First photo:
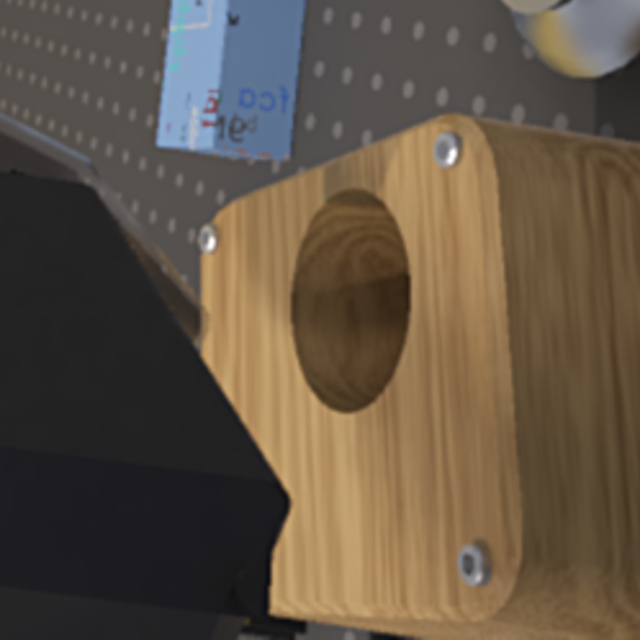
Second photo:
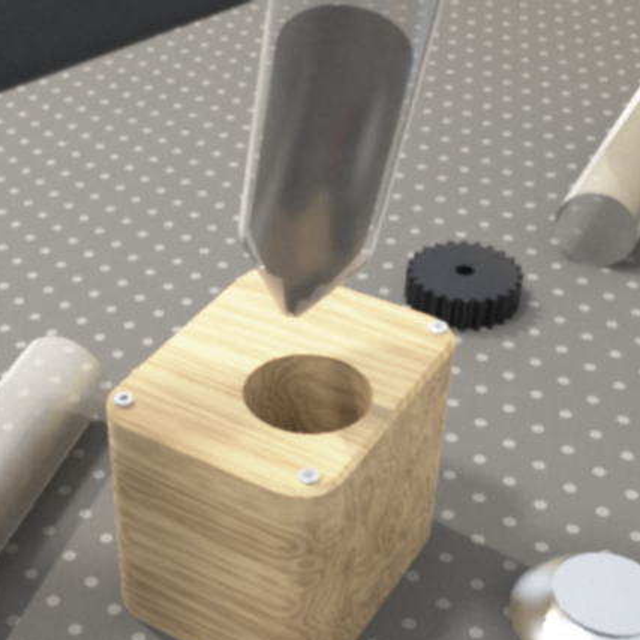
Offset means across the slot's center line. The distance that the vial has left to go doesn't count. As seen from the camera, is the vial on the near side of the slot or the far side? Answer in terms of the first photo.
far
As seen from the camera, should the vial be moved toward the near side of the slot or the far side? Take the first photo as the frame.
near
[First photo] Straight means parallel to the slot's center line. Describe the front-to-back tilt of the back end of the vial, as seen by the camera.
Leaning toward the camera
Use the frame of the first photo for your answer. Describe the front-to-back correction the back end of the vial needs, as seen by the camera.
Leaning away from the camera
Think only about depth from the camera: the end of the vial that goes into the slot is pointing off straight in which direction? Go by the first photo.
Away from the camera
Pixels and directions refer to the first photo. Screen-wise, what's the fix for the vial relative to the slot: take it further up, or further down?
Take it further up on the screen.
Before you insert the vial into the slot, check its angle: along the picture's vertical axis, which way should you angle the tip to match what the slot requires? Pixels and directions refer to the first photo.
Up
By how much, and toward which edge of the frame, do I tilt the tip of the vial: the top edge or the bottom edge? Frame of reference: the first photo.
16° toward the top edge
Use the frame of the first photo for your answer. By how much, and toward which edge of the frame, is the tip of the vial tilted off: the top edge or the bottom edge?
16° toward the bottom edge
